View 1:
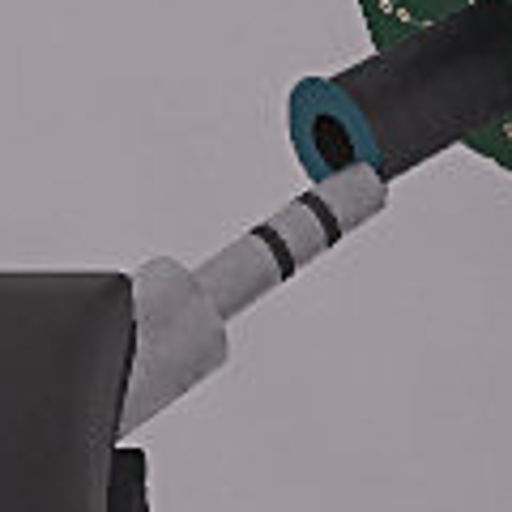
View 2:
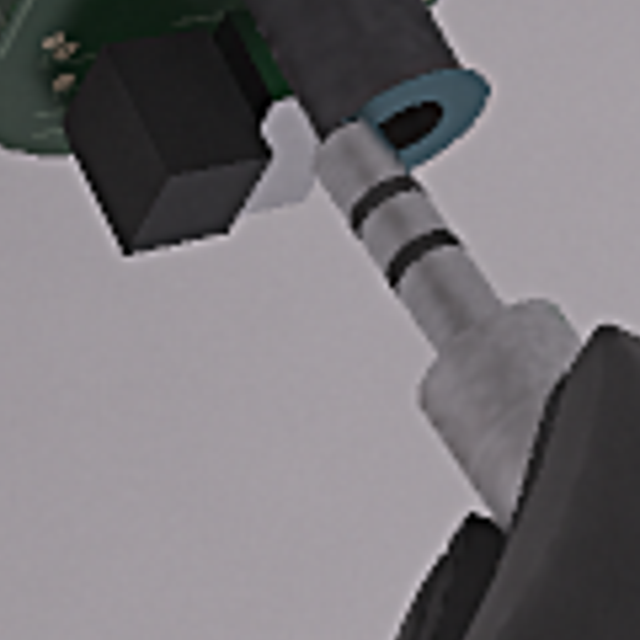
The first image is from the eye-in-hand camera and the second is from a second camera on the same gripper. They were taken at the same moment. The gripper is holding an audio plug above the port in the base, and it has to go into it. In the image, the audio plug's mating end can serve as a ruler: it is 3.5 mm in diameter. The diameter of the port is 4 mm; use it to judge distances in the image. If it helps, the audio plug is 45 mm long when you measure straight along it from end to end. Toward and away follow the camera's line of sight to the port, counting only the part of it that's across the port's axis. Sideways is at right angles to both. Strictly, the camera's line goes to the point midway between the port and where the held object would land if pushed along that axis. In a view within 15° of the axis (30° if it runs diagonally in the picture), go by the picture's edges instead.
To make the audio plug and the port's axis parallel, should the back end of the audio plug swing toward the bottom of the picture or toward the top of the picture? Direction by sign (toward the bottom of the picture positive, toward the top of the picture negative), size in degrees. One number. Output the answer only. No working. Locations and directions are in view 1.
-5
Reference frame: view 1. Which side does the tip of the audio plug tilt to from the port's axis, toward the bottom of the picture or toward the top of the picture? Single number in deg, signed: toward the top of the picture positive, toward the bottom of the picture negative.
+5
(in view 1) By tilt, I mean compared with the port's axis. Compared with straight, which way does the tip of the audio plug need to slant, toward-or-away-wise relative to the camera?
Away from the camera
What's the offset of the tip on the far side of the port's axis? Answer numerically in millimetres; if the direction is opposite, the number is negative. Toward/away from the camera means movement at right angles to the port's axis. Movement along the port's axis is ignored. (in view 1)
-2.5
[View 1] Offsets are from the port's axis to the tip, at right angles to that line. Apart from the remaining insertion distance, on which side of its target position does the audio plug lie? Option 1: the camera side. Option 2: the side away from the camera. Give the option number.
1
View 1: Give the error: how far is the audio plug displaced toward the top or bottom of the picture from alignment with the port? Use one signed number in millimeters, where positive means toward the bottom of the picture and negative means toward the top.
+3.1 mm
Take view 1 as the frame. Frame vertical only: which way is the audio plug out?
Toward the bottom
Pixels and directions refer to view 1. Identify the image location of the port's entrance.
(334, 143)
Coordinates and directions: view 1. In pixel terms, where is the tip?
(373, 180)
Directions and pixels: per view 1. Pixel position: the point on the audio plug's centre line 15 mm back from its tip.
(174, 321)
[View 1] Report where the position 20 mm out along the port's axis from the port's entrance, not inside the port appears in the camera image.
(59, 293)
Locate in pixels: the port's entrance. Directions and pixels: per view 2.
(404, 128)
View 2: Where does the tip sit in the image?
(340, 140)
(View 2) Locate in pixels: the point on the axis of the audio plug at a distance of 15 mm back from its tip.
(502, 374)
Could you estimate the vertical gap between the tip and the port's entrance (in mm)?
0.3 mm
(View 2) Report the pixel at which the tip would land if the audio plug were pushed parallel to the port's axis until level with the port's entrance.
(337, 135)
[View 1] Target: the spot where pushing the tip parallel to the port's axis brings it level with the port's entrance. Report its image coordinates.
(377, 178)
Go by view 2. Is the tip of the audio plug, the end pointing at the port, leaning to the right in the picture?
No
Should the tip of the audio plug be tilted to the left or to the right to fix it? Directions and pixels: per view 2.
The tip should be tilted to the right.
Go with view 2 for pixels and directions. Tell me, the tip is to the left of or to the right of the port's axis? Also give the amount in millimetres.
left, 2.8 mm
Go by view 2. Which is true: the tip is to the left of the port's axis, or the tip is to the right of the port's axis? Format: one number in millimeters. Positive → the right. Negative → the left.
-2.8
